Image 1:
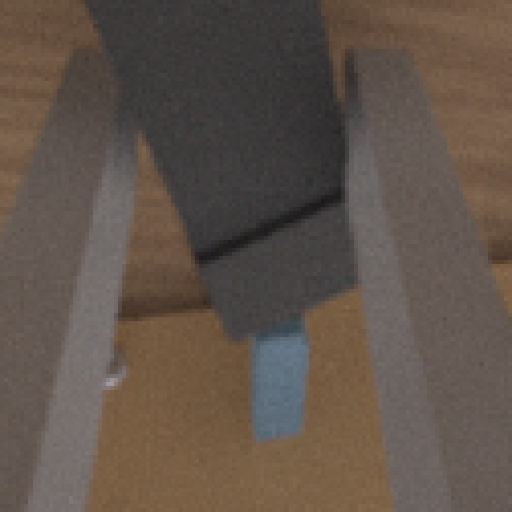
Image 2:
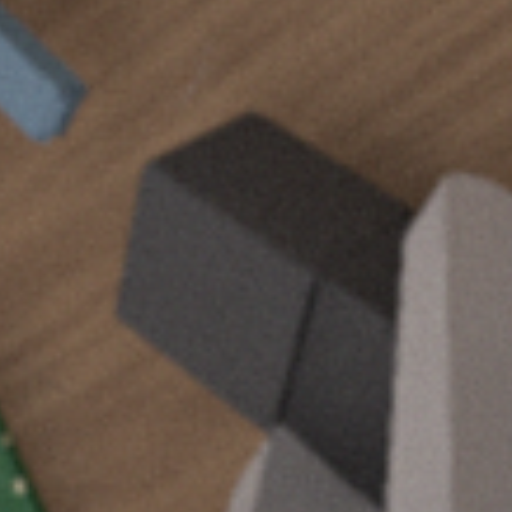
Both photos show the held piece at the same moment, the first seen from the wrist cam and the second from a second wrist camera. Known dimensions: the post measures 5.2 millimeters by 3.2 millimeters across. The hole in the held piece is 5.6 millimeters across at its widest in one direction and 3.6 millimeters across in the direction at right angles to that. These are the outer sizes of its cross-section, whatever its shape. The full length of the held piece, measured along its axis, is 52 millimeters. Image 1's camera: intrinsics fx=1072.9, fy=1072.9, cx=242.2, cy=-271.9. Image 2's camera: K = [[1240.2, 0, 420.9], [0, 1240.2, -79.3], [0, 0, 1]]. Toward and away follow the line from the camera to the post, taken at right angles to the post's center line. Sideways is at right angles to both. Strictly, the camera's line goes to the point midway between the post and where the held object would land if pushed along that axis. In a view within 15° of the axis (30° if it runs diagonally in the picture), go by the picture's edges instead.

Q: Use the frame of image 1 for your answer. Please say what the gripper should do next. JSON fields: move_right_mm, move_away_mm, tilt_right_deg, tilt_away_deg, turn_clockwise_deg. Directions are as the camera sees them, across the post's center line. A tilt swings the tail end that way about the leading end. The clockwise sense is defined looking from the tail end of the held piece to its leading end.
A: {"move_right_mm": 0.4, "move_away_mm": -2.4, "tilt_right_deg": 9, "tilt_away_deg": 3, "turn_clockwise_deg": 12}

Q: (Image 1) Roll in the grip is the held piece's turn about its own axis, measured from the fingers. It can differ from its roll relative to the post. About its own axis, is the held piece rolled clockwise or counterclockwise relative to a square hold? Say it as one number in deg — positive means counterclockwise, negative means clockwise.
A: 20
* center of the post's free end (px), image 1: [280, 329]
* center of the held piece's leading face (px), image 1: [280, 246]
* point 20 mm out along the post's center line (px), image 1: [285, 229]
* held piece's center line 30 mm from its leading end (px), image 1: [225, 72]
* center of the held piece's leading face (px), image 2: [184, 209]
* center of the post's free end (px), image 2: [66, 118]
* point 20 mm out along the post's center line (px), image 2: [235, 282]
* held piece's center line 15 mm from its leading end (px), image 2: [332, 312]
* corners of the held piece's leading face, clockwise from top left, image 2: [139, 161], [256, 104], [223, 250], [109, 321]
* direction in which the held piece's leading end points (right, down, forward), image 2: [-0.81, -0.40, 0.43]
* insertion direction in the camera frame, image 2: [-0.74, -0.55, 0.38]
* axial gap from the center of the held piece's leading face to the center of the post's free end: 1.21 cm
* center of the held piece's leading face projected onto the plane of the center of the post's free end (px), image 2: [86, 115]
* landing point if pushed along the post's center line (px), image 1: [278, 304]

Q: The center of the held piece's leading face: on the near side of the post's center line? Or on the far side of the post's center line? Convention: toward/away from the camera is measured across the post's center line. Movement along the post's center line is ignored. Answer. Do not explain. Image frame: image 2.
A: far side

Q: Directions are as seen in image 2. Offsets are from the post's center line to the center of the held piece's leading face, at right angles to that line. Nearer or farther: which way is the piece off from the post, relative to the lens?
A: Farther

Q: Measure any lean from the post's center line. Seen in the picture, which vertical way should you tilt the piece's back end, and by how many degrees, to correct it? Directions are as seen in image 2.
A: Down, 8°

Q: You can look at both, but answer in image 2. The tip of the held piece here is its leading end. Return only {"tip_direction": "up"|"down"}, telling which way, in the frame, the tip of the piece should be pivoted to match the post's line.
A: {"tip_direction": "up"}
